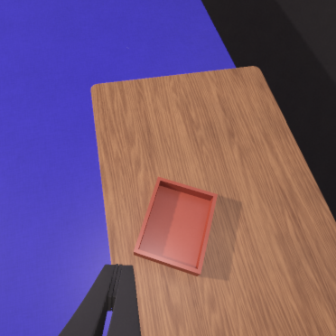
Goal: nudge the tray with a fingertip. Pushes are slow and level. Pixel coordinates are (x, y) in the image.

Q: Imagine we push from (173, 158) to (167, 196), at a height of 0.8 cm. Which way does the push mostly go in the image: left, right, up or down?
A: down

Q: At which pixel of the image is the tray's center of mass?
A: (176, 224)

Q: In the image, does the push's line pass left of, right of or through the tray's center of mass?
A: Left of it

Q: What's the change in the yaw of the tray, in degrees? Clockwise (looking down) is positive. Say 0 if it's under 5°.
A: -13
